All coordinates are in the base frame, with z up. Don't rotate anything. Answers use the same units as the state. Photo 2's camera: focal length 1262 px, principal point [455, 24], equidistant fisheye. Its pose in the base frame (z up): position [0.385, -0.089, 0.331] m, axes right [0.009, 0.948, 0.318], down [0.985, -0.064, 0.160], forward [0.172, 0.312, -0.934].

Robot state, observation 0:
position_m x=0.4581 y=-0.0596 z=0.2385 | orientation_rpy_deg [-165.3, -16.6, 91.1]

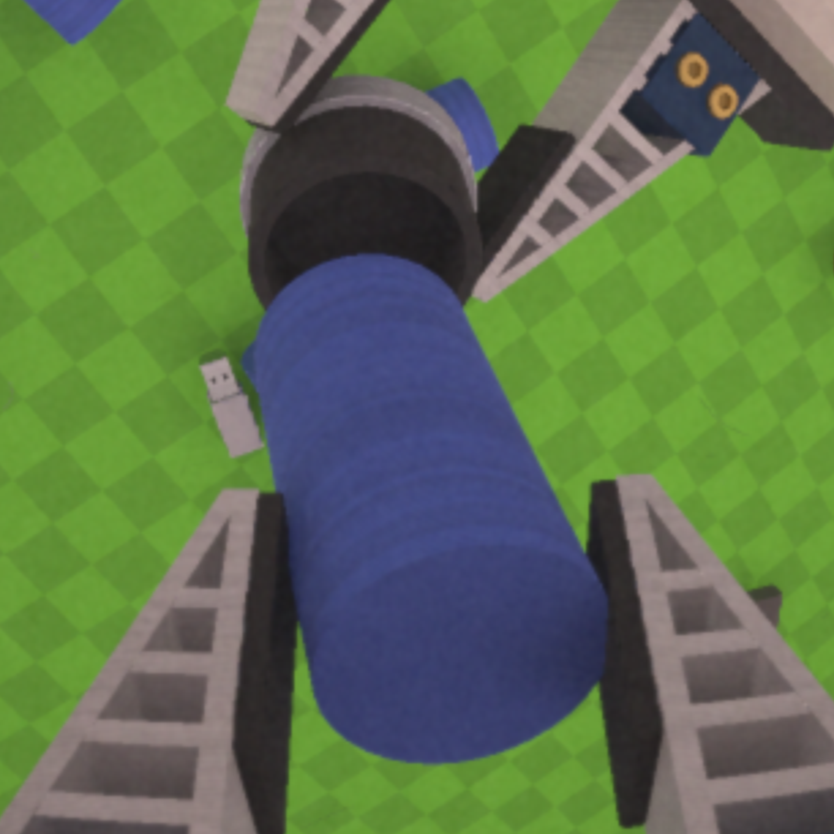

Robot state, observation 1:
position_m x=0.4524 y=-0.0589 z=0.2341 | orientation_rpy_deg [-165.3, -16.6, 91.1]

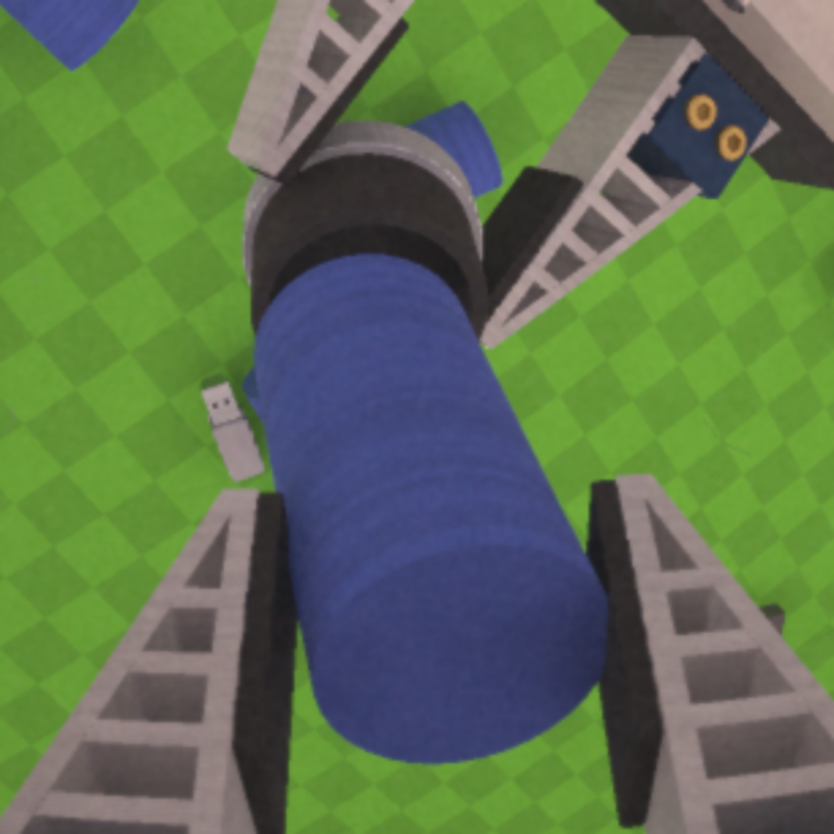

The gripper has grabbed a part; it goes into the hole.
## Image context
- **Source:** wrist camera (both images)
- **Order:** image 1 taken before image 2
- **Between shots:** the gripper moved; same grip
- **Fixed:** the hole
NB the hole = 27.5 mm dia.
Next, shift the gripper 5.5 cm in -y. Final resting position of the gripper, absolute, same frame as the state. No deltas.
x=0.4524 y=-0.1139 z=0.2341
